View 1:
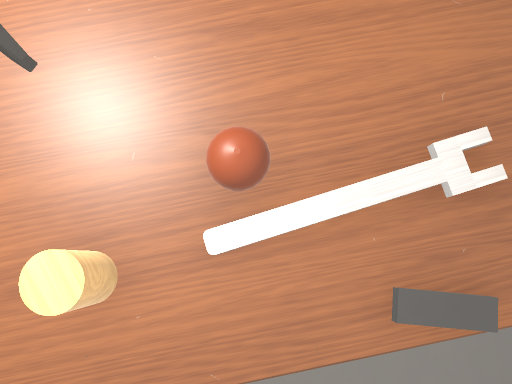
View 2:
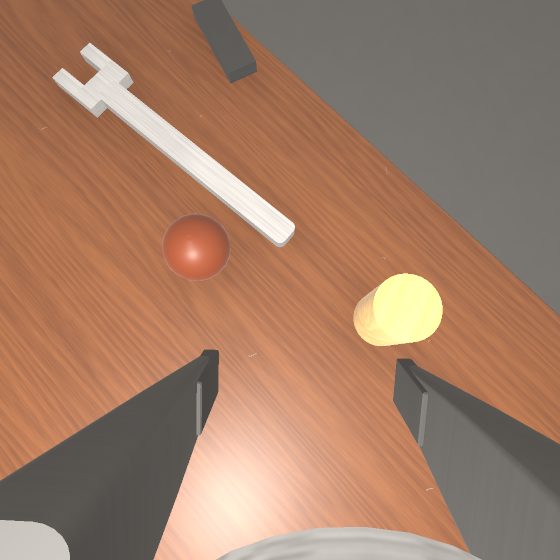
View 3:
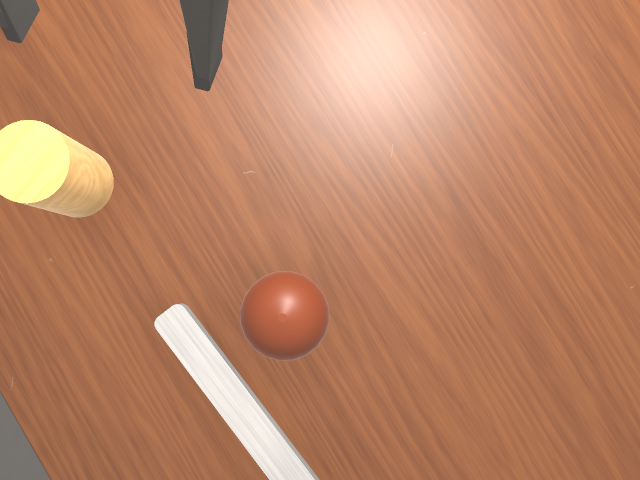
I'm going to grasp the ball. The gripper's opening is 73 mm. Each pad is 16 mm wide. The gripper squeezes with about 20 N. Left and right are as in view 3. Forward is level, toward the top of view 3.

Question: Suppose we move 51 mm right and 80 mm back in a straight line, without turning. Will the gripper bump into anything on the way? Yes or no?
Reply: No
